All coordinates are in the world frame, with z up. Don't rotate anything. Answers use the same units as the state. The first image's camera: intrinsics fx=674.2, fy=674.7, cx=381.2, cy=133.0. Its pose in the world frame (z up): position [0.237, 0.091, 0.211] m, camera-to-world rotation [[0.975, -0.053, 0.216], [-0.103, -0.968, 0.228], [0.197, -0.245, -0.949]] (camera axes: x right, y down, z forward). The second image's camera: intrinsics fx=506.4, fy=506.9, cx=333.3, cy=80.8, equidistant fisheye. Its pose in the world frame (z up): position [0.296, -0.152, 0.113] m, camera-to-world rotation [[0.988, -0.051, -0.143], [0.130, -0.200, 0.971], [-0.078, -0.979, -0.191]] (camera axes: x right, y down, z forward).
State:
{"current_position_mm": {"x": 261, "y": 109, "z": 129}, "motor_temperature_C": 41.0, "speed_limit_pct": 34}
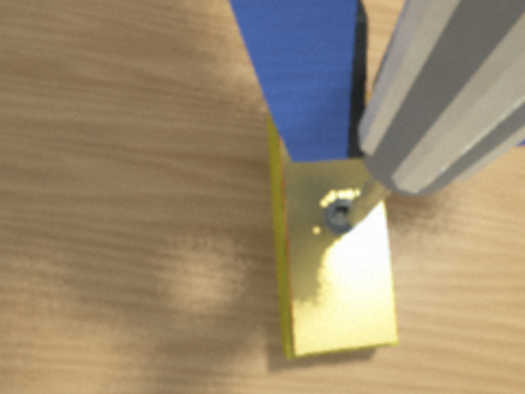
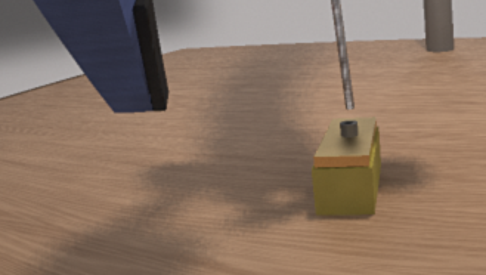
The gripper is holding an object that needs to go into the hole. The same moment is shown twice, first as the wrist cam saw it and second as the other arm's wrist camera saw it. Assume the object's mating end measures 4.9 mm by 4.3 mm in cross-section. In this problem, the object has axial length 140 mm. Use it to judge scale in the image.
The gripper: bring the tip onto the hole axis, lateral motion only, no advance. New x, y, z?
{"x": 259, "y": 111, "z": 129}

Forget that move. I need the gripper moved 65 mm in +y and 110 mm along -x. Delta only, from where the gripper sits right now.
{"x": -110, "y": 65, "z": 0}
